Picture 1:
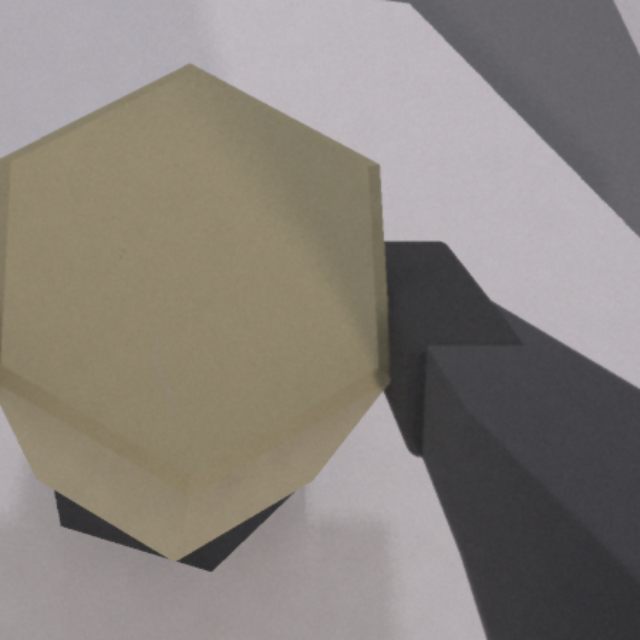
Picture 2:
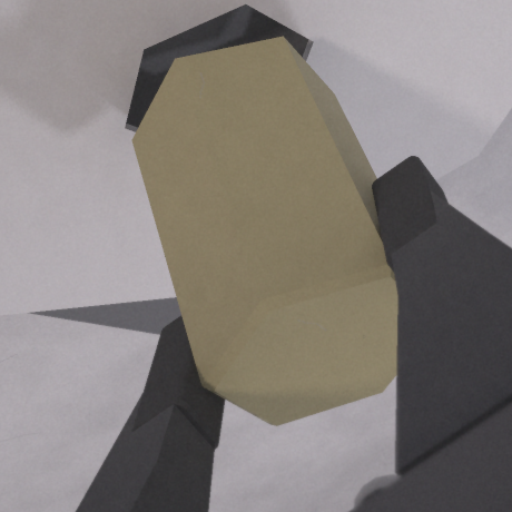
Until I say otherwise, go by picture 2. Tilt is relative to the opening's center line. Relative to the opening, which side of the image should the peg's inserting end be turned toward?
Left
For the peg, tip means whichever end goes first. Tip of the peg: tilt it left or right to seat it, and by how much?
Left by 3°
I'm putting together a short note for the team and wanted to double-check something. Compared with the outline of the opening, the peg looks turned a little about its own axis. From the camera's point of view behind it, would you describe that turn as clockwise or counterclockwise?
Clockwise
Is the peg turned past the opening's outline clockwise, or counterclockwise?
clockwise
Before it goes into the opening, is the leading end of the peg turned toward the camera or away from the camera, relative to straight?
away
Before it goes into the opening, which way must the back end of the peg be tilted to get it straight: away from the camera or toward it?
The back end must be tilted 6° away from the camera.
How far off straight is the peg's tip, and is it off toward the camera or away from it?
6°, away from the camera
